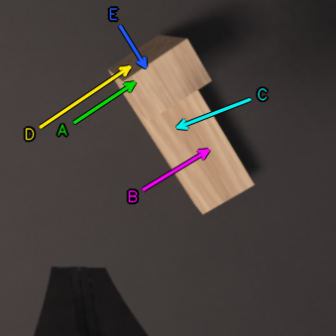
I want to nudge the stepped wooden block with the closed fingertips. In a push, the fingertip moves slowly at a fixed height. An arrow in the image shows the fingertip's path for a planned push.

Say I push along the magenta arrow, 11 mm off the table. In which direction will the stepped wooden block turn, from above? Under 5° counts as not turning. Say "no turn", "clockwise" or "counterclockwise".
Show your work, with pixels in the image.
The push goes from (143, 189) to (207, 150).
In the image, it goes mostly right.
The center of mass is at (173, 110).
The push's line passes below the center of mass.
Pushing right, below the center of mass, turns it counterclockwise.
Answer: counterclockwise
